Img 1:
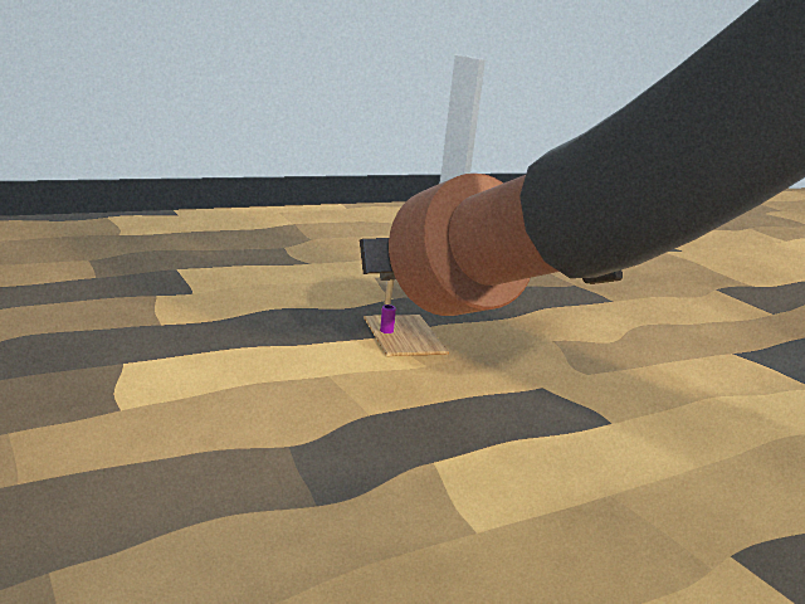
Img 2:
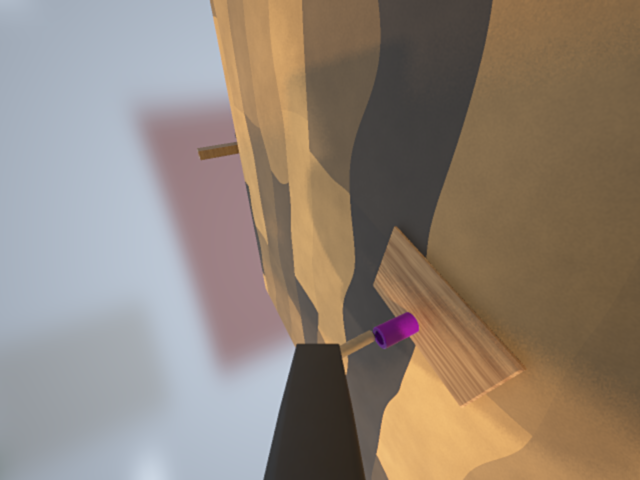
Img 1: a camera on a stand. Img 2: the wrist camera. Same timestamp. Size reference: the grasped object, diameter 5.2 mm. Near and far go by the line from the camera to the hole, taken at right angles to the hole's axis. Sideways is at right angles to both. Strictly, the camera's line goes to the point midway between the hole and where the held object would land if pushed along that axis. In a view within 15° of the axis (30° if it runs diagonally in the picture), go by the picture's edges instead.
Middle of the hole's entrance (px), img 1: (389, 307)
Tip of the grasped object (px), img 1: (387, 304)
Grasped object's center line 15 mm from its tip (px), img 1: (390, 285)
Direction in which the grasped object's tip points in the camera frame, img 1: [-0.15, 0.91, 0.38]
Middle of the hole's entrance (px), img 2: (378, 338)
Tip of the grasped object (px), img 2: (373, 334)
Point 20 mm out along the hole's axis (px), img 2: (341, 356)
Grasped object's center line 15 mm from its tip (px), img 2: (346, 349)
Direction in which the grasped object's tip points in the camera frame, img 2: [0.86, -0.28, 0.41]
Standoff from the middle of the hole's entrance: 1 mm
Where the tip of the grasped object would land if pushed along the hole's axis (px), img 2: (375, 333)
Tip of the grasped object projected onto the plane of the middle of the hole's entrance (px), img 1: (387, 305)
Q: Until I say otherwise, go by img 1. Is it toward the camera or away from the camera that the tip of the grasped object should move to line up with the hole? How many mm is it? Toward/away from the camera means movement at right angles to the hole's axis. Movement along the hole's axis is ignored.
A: Toward, 2 mm
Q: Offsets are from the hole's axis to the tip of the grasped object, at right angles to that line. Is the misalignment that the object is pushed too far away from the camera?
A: Yes
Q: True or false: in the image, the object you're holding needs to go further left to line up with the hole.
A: False
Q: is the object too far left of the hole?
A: yes
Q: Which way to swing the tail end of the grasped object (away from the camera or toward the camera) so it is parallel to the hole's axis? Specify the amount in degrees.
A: Away, 2°
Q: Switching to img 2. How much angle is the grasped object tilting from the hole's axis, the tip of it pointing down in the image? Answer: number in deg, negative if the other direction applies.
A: -2
